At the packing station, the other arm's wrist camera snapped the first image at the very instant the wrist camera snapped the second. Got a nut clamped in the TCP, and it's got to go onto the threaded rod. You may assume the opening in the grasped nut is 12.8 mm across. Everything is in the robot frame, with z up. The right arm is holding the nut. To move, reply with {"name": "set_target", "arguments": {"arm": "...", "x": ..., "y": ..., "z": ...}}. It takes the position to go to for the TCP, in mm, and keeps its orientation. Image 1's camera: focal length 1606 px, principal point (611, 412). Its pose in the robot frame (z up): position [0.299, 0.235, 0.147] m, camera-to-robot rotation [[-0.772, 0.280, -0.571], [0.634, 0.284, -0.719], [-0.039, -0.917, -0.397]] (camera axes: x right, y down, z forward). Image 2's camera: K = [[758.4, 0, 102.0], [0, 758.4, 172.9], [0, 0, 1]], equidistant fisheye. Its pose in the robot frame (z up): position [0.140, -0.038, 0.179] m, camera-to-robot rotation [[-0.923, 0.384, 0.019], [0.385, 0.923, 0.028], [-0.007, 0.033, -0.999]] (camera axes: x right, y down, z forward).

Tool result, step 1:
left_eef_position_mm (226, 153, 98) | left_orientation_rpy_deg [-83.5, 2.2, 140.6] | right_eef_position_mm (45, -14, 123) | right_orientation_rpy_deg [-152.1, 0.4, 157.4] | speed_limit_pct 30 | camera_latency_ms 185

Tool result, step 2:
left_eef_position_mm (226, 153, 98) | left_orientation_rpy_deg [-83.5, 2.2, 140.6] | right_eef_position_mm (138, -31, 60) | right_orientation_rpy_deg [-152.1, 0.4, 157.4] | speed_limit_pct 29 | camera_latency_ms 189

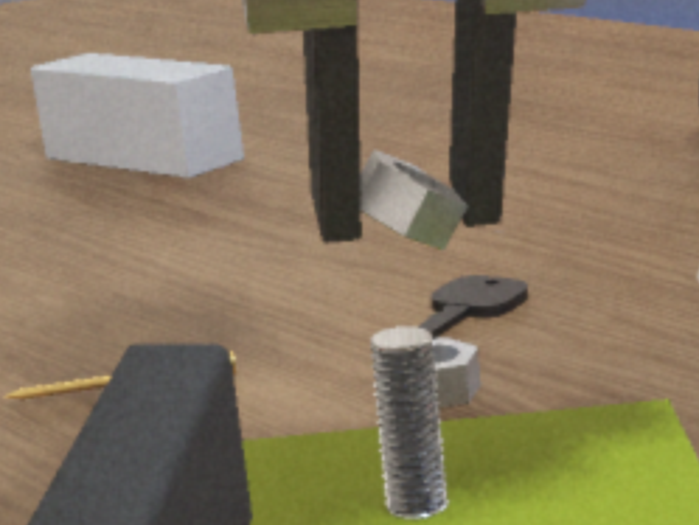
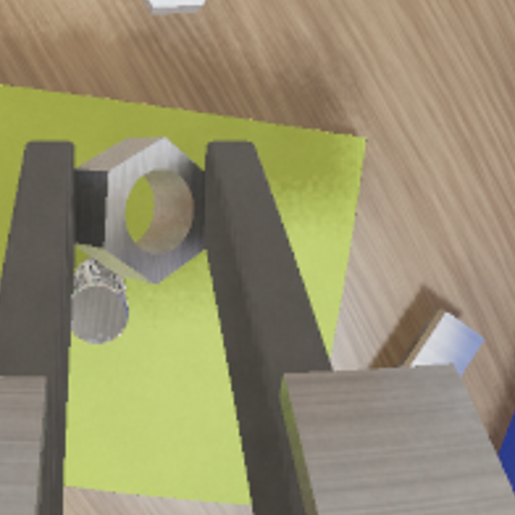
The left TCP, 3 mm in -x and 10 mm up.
{"name": "set_target", "arguments": {"arm": "left", "x": 223, "y": 153, "z": 108}}
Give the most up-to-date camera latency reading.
189 ms
